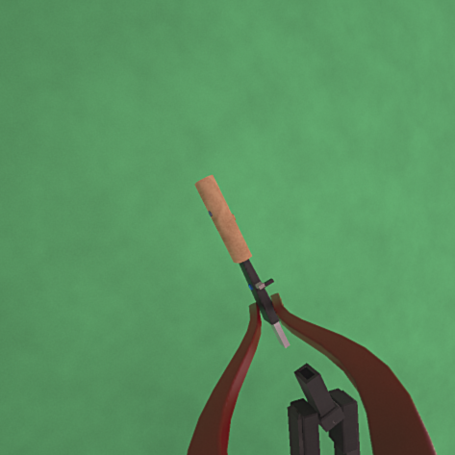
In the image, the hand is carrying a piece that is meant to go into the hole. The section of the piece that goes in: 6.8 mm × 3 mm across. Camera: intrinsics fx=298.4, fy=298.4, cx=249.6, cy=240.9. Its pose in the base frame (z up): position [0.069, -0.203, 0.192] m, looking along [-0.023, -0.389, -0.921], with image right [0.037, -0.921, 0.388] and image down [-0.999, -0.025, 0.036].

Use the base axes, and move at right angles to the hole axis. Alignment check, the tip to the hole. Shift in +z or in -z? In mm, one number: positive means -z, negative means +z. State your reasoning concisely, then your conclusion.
Move right ≈ 3.5 mm, along [0.46, -0.83, 0.31]
Move away from the camera ≈ -28.7 mm, along [0.11, -0.29, -0.95]
z: 3.5 × 0.31 + -28.7 × -0.95 = 28.4 mm
Answer: -28.4

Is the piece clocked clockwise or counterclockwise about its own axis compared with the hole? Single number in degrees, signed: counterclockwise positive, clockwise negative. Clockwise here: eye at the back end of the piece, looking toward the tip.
0

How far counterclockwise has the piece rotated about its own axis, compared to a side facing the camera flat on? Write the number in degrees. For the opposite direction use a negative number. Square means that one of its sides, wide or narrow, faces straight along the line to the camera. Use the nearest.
14

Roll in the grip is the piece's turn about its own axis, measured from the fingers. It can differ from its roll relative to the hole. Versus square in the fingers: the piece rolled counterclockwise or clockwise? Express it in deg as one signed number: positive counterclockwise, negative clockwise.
20

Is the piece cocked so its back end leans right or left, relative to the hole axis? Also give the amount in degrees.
Left, 1 deg

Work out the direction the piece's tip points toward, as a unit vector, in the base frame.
[-0.87, -0.48, 0.05]

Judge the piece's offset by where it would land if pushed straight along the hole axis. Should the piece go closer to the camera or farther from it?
Closer

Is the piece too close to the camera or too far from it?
Too far

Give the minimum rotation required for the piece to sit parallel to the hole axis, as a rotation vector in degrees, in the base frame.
[0, -1, -1]

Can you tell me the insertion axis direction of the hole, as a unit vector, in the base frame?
[-0.88, -0.47, 0.04]
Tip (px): (284, 344)
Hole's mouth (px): (306, 372)
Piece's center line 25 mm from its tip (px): (265, 304)
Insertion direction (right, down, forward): [0.42, 0.89, 0.17]
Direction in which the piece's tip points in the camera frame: [0.43, 0.89, 0.16]
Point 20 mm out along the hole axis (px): (288, 334)
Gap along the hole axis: 0.2 mm
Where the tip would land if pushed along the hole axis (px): (285, 344)
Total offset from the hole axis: 28.9 mm
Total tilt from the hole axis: 1 deg
